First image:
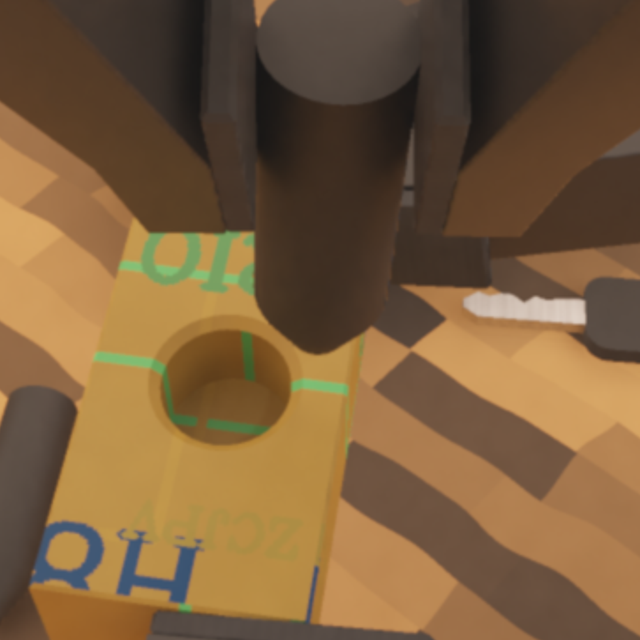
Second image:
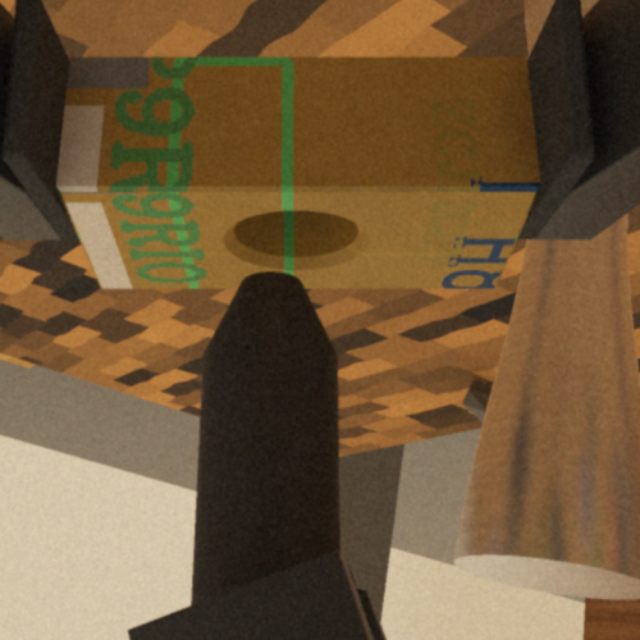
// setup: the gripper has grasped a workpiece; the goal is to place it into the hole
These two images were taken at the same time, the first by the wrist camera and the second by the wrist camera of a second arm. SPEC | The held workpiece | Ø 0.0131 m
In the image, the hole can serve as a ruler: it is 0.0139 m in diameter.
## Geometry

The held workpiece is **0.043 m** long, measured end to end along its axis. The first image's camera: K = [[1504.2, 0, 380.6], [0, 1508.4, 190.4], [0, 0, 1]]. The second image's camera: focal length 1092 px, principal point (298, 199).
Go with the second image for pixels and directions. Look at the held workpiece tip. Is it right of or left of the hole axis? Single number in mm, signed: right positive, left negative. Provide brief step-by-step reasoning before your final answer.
Tip at (271, 284), hole at (296, 242)
Gap along the axis ≈ 8.9 mm
Pushed straight in, it lands at (272, 204)
Its miss has a component of 23.7 px left
Scale that way ≈ 9.28 px/mm
Offset = 23.7 / 9.28 = 2.6 mm
Final answer: -2.6

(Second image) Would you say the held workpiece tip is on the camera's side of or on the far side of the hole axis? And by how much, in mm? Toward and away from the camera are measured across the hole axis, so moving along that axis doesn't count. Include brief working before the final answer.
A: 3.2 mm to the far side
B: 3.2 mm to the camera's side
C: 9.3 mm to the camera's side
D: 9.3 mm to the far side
The second image: tip at (271, 284), hole at (296, 242)
The first image: tip at (317, 328), hole at (225, 380)
Let g be the gap along the axis, d the offset away from the second image's camera, and s the offset to the right in the second image
s ≈ -2.6 mm
In the second image it looks 4.3 mm out along the axis: 0.91 g + 0.41 d = 4.3
In the first image it looks 9.7 mm across the axis (right is positive): -0.96 d - 0.29 s = 9.7
Solving: g = 8.9 mm, d = -9.3 mm
Final answer: C

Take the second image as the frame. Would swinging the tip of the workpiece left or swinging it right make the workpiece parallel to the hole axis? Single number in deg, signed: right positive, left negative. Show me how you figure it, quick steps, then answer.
Tip at (271, 284)
20 mm back along its center line: (268, 484)
If it were straight, that would be at (269, 486)
The difference has a component of 1.1 px left
At about 10.89 px/mm, that's 1.1 / 10.89 = 0.1 mm
Its rear end leans asin(0.1 / 20) = 0° that way
Final answer: 0

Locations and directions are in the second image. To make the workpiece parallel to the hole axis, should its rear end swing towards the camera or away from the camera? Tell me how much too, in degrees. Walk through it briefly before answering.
Tip at (271, 284)
20 mm back along its center line: (268, 484)
If it were straight, that would be at (269, 486)
The difference has a component of 2.0 px towards the camera
At about 2.28 px/mm, that's 2.0 / 2.28 = 0.9 mm
Its rear end leans asin(0.9 / 20) = 3° that way, so its tip points away from the camera
Final answer: 3° away
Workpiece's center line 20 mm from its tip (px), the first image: (326, 214)
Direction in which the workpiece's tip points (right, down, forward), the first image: [-0.07, 0.59, 0.80]
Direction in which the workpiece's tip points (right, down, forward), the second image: [0.00, -0.88, 0.48]
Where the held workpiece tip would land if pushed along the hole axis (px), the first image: (317, 372)
